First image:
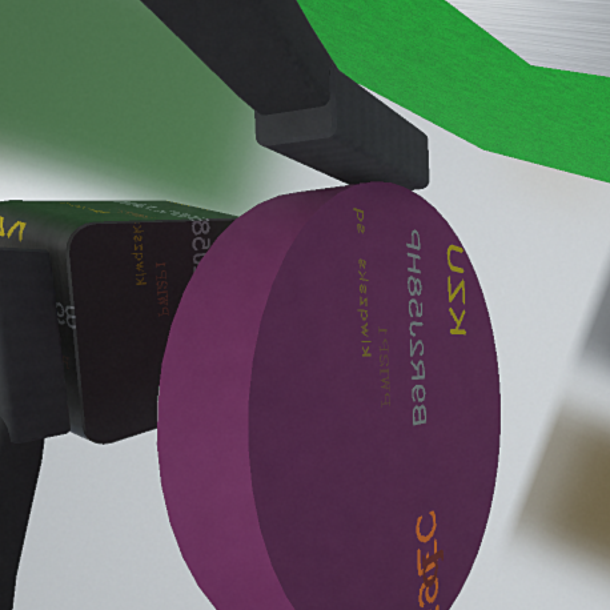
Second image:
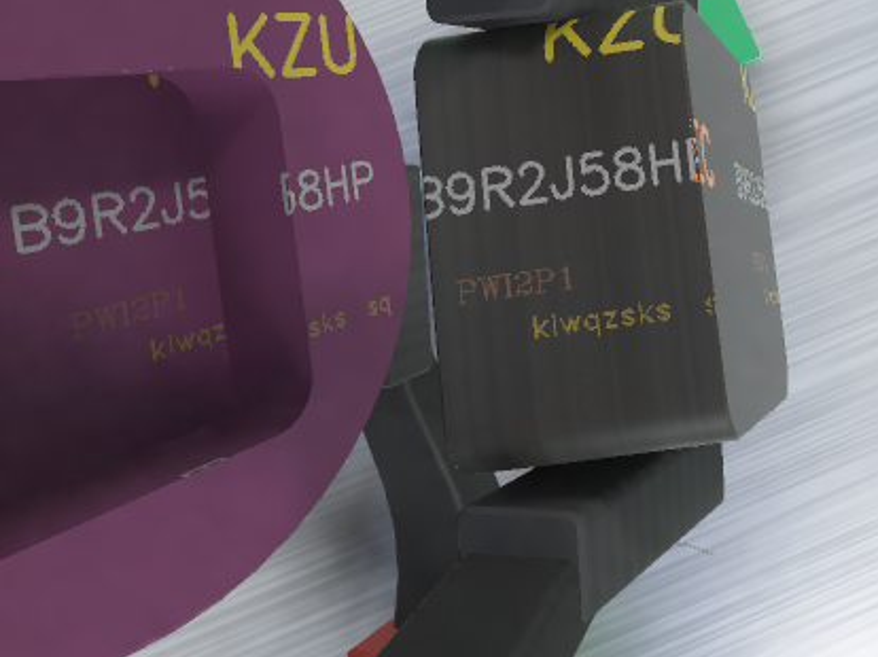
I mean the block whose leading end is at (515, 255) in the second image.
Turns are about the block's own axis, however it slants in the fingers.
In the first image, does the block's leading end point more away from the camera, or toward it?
toward
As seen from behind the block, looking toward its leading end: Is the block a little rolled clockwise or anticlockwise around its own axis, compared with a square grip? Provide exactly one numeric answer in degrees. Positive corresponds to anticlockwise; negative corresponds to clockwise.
-8
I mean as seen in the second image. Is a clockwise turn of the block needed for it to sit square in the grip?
no
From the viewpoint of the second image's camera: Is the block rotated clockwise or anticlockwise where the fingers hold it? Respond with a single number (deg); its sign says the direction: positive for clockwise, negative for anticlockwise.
8
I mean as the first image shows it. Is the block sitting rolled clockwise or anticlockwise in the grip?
anticlockwise
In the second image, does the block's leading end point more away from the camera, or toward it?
away
